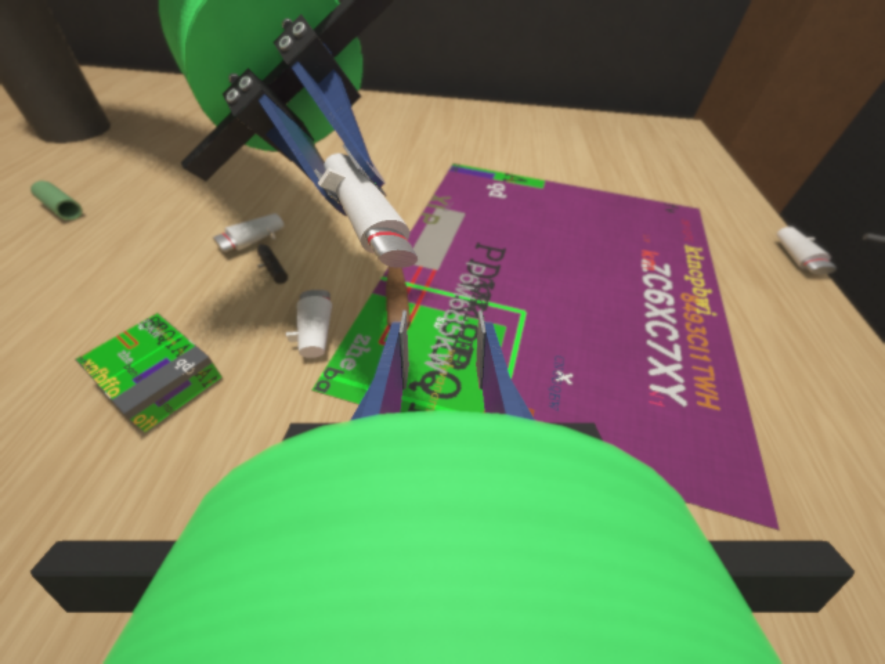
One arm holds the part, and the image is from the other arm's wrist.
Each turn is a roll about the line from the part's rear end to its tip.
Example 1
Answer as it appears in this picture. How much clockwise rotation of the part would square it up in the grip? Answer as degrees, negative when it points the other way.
+17
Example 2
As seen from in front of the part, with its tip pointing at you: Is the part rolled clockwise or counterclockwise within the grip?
counterclockwise
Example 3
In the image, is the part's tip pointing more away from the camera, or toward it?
toward
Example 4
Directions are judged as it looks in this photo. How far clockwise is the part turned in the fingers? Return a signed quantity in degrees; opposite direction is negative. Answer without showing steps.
-17
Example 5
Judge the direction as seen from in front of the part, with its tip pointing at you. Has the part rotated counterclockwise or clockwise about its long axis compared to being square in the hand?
counterclockwise
